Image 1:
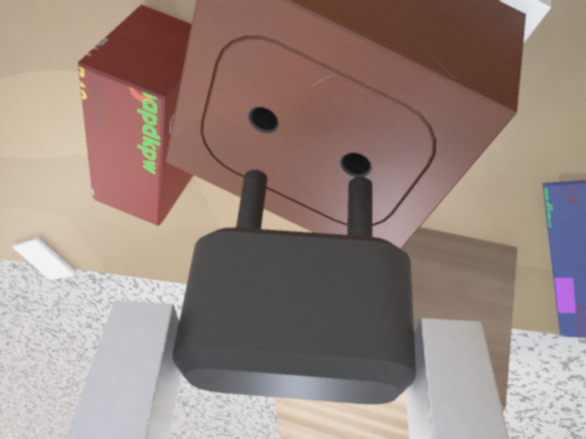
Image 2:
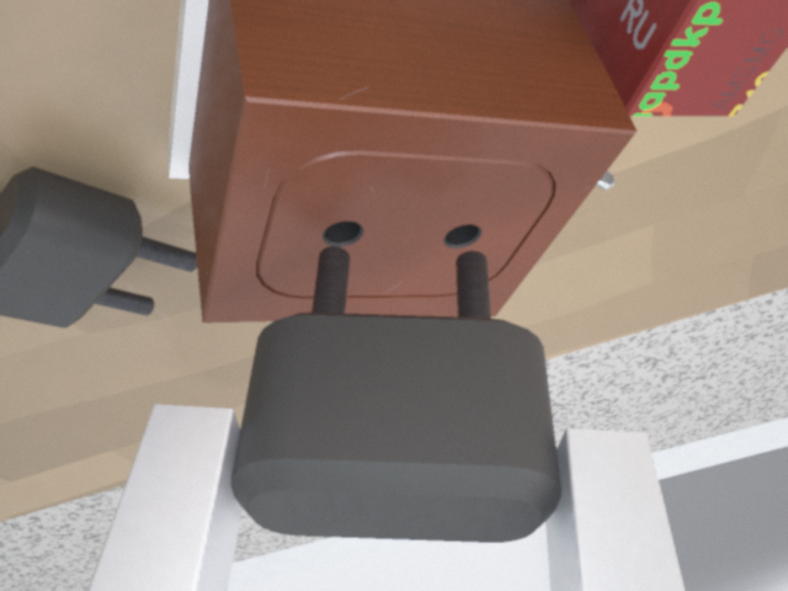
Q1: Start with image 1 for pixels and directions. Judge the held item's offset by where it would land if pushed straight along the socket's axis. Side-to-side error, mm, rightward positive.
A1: 2.5 mm
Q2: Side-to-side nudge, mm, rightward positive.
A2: -2.5 mm
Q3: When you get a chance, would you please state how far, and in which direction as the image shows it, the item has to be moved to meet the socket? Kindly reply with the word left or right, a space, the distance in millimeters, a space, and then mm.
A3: left 2.5 mm
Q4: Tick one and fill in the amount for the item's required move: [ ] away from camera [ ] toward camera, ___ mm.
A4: Toward camera, 2.7 mm
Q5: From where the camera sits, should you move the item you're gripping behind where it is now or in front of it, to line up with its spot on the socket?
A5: In front
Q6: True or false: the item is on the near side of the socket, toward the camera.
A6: False
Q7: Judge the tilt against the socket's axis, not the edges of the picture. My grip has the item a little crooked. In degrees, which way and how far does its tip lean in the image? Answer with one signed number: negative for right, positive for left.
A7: 16°
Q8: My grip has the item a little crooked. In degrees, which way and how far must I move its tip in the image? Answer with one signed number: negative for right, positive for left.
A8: -16°
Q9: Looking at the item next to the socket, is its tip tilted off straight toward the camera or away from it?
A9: Its tip is tilted off toward the camera.
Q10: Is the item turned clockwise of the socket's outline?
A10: No.
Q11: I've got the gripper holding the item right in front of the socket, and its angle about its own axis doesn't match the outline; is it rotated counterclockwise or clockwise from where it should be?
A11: It's rotated 16° counterclockwise from where it should be.
